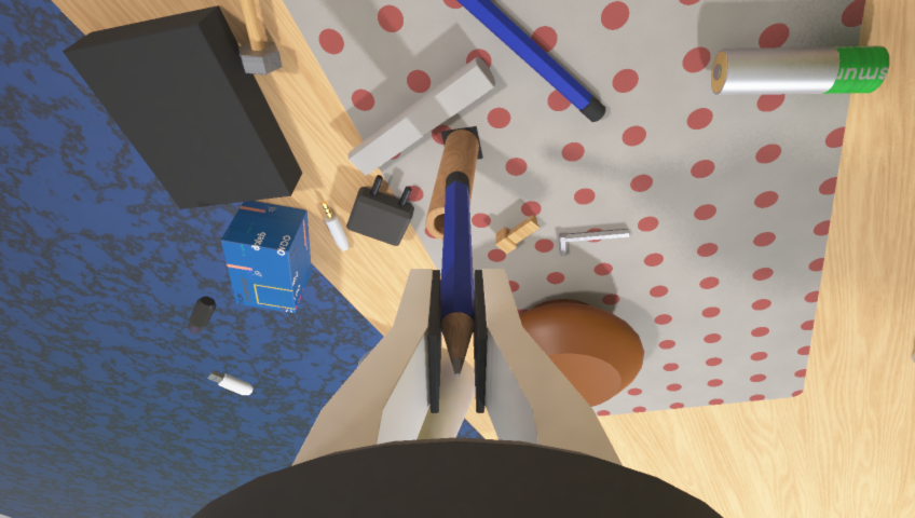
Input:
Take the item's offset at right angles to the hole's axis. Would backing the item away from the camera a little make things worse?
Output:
No

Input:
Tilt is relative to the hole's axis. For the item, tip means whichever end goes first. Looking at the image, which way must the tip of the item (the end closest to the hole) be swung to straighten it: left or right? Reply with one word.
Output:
right

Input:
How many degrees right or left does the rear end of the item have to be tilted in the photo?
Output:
4° left.

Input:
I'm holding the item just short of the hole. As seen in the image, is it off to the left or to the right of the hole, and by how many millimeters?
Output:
To the right, 1.3 mm

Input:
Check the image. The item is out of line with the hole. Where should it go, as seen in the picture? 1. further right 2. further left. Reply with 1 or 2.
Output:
2

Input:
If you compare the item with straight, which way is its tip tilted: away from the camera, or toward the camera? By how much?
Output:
Away from the camera, 10 degrees

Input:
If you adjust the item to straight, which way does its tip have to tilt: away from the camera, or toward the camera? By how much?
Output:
Toward the camera, 10 degrees

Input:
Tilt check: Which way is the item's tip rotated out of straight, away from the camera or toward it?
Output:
The tip is rotated 10° away from the camera.
